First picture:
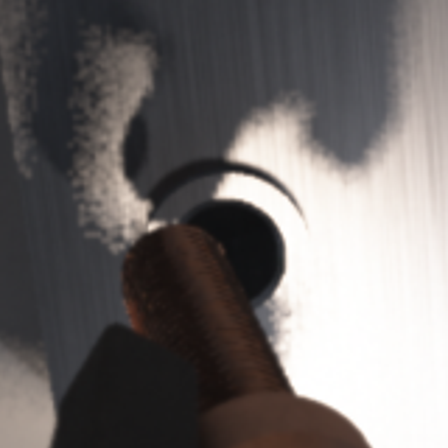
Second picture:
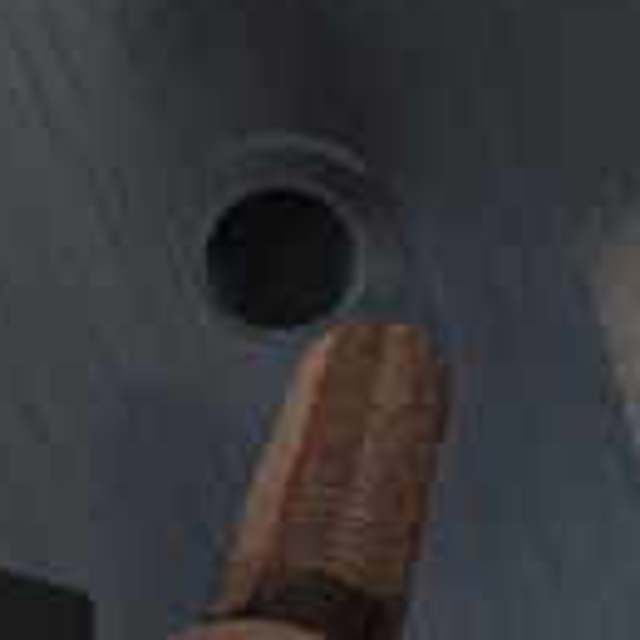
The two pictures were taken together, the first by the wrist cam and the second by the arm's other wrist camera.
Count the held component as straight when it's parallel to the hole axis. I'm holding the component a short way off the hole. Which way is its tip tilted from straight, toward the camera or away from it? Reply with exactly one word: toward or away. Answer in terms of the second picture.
away

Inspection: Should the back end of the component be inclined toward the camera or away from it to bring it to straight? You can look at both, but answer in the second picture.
The back end should be inclined 4.2° away from the camera.

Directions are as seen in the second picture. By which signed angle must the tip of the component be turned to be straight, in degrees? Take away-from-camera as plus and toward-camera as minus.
-4.2°

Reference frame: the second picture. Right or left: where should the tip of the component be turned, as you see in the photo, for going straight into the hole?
left

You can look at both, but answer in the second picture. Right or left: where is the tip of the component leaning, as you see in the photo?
right

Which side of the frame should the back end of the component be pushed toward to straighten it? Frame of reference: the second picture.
Right

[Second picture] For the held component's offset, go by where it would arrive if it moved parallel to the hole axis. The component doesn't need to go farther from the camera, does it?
No, it doesn't.

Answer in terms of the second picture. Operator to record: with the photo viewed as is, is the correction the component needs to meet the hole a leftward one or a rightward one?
Leftward

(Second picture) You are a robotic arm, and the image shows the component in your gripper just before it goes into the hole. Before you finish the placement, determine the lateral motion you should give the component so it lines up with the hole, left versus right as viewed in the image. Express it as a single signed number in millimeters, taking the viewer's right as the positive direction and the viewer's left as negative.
-6.7 mm

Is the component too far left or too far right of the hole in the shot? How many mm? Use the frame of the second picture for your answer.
Right, 6.7 mm
